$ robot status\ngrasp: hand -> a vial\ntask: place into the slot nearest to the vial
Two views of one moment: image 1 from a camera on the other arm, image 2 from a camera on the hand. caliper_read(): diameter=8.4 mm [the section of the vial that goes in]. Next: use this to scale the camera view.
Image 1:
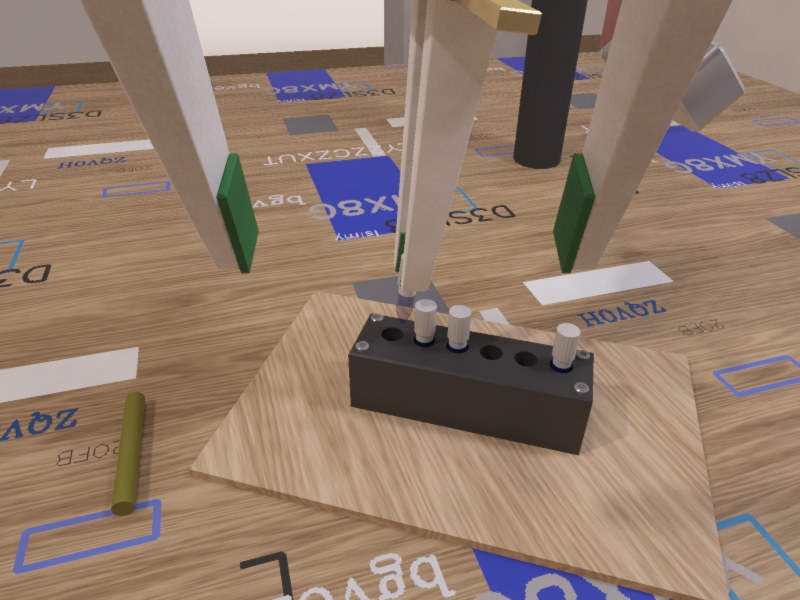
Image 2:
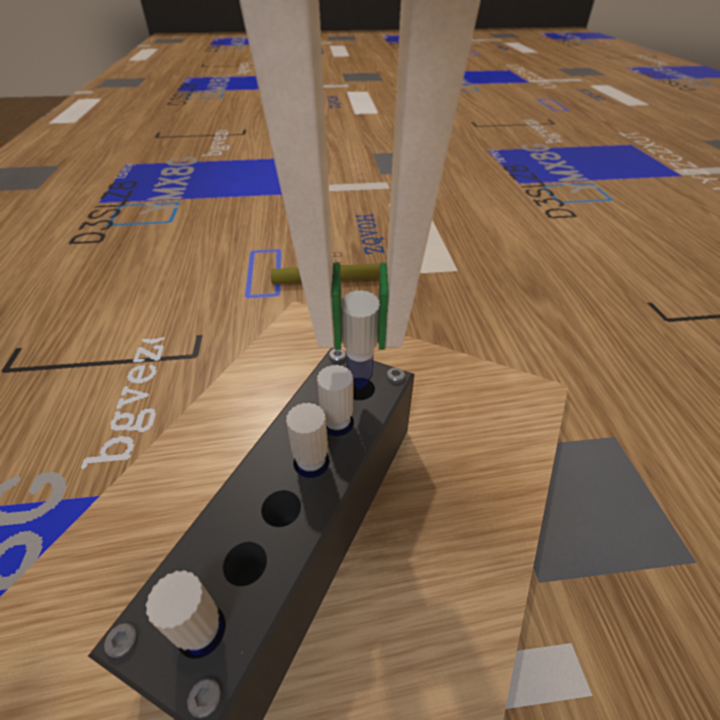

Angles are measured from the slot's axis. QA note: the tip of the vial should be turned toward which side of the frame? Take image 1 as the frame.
Right
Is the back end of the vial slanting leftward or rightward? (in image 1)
It slants rightward.
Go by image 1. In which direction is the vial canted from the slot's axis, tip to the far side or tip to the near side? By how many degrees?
near side, 1°
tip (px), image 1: [402, 322]
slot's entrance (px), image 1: [392, 334]
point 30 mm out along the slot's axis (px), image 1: [392, 284]
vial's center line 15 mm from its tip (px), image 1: [406, 297]
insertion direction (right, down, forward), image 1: [-0.02, 0.83, 0.56]
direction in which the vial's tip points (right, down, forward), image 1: [-0.13, 0.83, 0.54]
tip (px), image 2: [359, 386]
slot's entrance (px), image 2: [359, 388]
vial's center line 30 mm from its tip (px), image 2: [359, 323]
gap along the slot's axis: 7 mm
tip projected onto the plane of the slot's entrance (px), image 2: [359, 399]
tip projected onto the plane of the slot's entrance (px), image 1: [401, 333]
